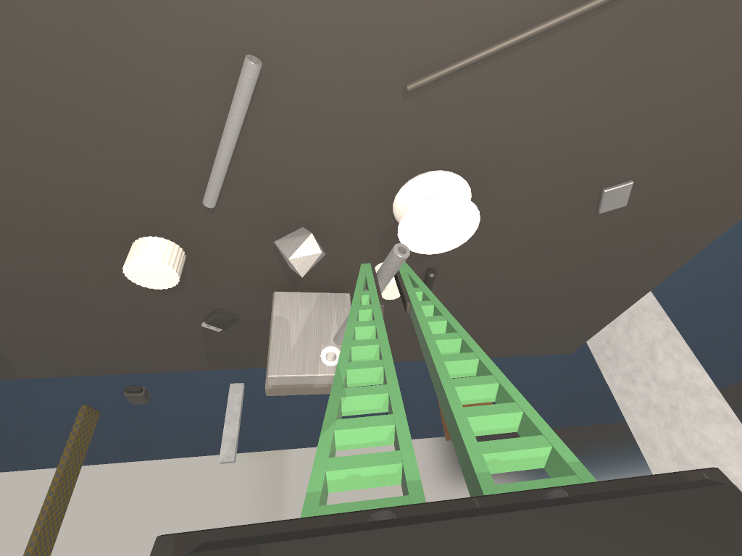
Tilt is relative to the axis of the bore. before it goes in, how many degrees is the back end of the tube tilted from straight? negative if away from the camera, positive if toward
+2°

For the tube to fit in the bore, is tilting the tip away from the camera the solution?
No

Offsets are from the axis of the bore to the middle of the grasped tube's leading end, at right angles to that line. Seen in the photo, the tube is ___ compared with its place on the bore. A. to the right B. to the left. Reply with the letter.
A

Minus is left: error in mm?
3.2 mm

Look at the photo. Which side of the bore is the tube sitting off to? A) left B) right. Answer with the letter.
B

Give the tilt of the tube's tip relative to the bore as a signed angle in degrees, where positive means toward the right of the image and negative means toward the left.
-10°

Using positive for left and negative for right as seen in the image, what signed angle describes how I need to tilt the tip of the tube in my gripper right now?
-10°

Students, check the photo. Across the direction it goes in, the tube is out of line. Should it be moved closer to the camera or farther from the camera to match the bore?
Farther

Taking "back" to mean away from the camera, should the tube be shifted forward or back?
back

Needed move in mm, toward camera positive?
-13.6 mm
